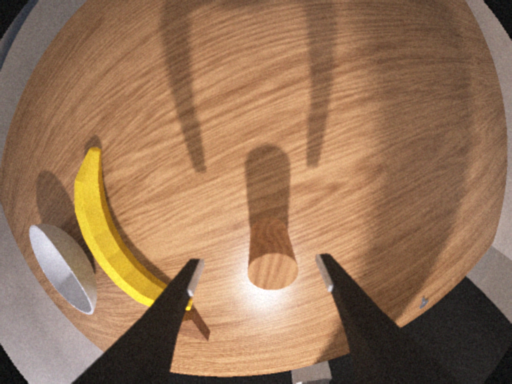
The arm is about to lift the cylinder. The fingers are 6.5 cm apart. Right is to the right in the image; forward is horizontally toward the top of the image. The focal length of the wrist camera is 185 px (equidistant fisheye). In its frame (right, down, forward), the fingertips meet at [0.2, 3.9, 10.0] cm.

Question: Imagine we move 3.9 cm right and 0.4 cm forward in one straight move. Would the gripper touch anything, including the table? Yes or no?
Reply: Yes

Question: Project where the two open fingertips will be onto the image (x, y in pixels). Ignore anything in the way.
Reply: [271, 258] and [372, 245]

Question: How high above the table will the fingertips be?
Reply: 4.1 cm
